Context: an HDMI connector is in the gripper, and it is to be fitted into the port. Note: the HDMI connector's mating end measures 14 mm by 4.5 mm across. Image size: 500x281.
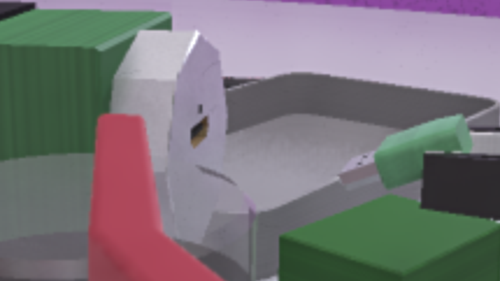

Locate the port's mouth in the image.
(200, 132)
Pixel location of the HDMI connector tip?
(347, 175)
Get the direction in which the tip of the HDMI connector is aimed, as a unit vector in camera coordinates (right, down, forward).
[-0.85, 0.33, 0.42]
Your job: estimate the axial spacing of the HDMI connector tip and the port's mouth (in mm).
33.3 mm
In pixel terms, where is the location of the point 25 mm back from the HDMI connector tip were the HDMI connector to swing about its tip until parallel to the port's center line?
(462, 182)
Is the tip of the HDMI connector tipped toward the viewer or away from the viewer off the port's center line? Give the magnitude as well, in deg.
Away, 9°
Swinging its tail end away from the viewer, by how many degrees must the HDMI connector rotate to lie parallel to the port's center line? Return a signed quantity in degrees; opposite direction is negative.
9
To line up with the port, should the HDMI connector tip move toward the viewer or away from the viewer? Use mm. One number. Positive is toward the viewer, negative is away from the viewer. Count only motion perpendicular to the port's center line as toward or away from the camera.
2.2
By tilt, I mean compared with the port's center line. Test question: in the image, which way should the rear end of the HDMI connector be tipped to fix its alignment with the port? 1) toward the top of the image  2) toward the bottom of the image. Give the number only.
2
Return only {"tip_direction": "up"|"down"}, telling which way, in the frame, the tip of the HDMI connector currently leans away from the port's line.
{"tip_direction": "down"}
